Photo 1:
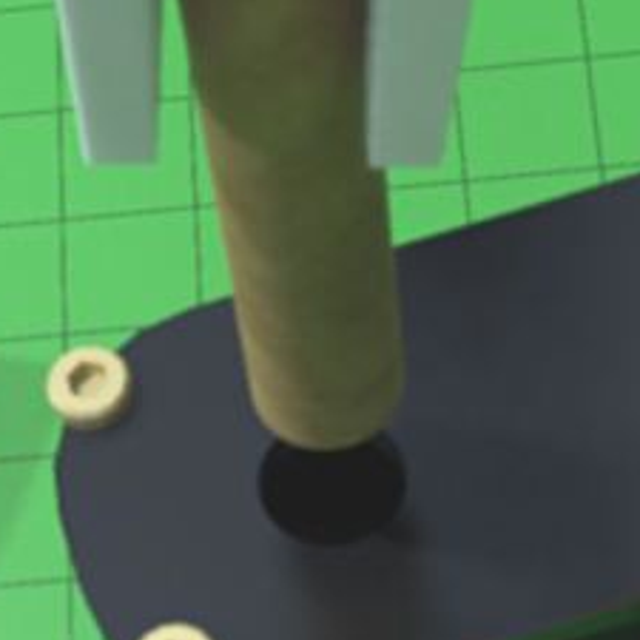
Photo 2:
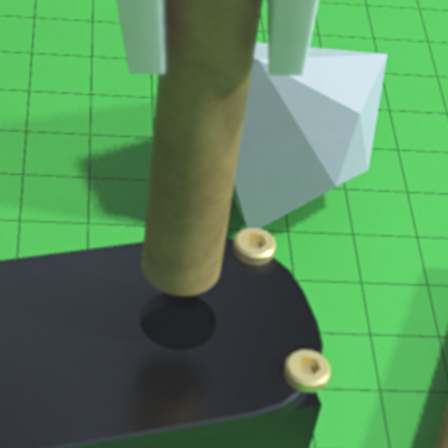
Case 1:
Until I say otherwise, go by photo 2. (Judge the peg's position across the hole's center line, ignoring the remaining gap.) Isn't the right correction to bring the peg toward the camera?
No
